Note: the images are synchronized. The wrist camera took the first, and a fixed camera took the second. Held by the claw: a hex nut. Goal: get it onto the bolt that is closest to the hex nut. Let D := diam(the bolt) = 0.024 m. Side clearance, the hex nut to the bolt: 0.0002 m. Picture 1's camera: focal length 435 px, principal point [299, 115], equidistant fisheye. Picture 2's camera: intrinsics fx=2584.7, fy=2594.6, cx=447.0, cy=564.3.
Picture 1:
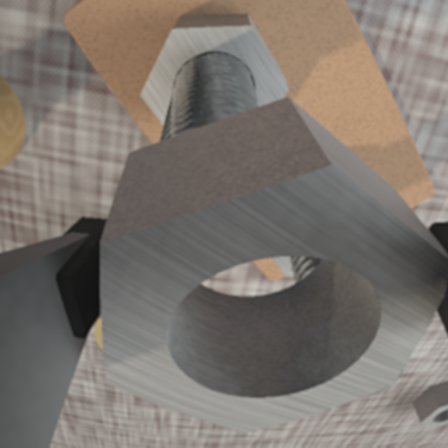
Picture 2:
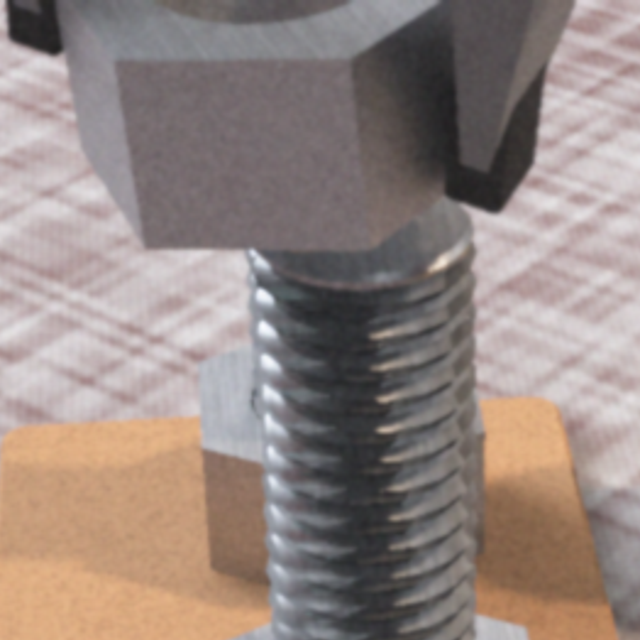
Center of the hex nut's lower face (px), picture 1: [254, 236]
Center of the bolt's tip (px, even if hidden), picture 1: [211, 221]
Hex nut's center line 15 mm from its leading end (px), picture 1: [269, 306]
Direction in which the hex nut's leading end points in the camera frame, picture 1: [-0.21, -0.33, 0.92]
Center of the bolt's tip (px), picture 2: [362, 223]
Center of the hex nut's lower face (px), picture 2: [292, 153]
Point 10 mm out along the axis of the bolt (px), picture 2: [360, 135]
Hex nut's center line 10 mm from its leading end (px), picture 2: [281, 64]
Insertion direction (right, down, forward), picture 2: [0.01, 0.81, 0.58]
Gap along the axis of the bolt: 7.8 mm
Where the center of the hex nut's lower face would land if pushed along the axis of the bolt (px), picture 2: [295, 221]
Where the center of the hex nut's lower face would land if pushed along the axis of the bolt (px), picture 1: [250, 206]
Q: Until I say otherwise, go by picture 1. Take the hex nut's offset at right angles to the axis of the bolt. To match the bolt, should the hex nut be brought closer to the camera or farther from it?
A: Farther
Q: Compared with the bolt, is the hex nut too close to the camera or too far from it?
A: Too close
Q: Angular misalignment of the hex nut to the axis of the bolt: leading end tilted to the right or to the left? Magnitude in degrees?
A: 2.4° left
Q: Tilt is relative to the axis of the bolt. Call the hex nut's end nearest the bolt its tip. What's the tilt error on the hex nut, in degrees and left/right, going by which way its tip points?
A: 2.4° left
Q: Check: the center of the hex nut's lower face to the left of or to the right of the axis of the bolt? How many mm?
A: 6.5 mm right
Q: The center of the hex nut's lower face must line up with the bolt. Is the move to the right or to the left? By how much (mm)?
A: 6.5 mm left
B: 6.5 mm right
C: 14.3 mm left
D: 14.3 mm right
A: A
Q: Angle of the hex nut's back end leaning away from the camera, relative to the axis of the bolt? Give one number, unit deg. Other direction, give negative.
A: -3.8
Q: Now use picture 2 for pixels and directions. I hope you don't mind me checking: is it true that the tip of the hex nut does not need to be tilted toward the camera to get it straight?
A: No
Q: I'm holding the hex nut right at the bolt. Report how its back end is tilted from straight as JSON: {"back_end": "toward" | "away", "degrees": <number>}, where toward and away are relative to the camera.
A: {"back_end": "toward", "degrees": 2.2}
